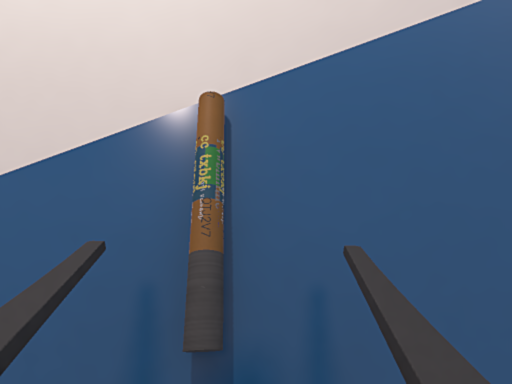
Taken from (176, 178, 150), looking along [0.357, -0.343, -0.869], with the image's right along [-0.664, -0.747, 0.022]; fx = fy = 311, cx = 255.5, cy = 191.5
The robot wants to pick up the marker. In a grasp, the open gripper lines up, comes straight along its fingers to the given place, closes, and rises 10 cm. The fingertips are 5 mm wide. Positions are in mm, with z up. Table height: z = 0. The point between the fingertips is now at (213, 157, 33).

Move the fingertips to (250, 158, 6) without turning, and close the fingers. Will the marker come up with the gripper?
Yes.
